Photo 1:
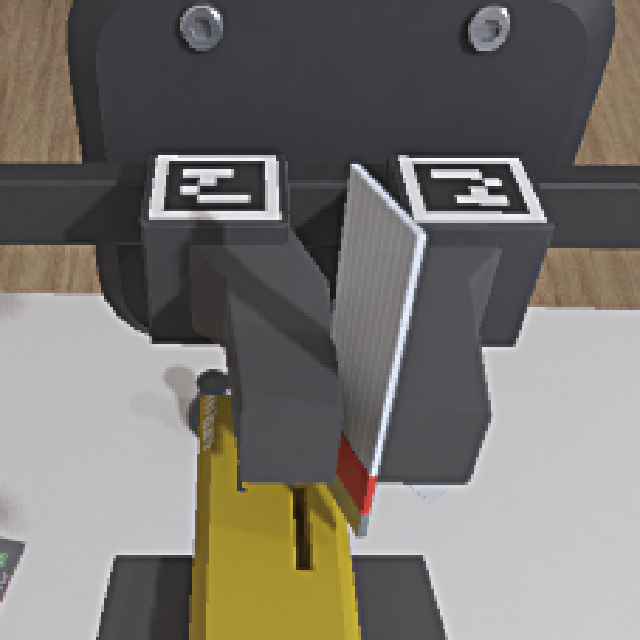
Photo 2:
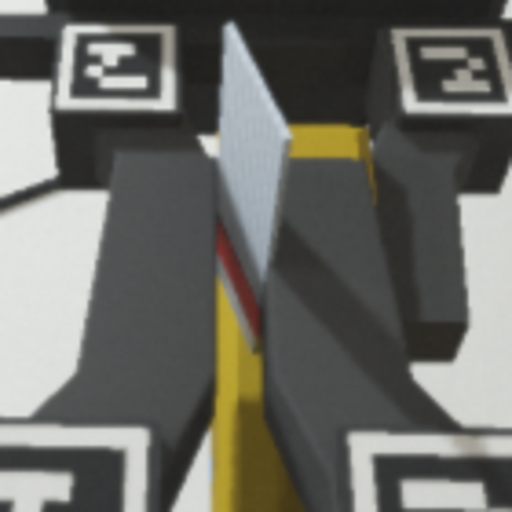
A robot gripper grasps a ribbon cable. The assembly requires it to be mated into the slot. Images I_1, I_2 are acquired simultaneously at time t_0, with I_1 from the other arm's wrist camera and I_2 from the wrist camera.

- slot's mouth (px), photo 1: (301, 524)
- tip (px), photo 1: (338, 499)
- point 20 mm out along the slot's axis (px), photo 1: (315, 394)
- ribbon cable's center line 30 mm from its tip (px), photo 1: (374, 273)
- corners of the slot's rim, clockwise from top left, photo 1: (292, 484), (305, 484), (311, 568), (296, 568)
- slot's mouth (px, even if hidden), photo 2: (273, 296)
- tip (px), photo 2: (235, 303)
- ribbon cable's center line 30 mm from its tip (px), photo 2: (252, 133)
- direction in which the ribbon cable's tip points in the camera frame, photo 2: [-0.01, 0.62, 0.79]
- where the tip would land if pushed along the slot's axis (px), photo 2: (234, 313)
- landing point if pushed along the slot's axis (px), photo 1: (336, 511)
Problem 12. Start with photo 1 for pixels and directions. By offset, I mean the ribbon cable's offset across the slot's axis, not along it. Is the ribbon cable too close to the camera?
No.
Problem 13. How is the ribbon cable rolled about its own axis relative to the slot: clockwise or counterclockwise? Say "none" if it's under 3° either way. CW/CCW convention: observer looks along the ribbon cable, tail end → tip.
counterclockwise
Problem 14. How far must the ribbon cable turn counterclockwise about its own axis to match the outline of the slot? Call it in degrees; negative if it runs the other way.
-21
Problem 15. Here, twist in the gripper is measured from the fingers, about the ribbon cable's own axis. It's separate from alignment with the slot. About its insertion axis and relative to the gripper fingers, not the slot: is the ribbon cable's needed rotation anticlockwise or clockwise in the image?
clockwise
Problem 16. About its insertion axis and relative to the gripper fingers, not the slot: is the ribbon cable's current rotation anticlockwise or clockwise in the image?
anticlockwise
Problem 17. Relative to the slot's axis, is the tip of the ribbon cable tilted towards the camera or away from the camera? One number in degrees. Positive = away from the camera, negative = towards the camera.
0
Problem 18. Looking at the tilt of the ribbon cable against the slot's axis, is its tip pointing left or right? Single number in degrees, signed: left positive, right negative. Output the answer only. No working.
0
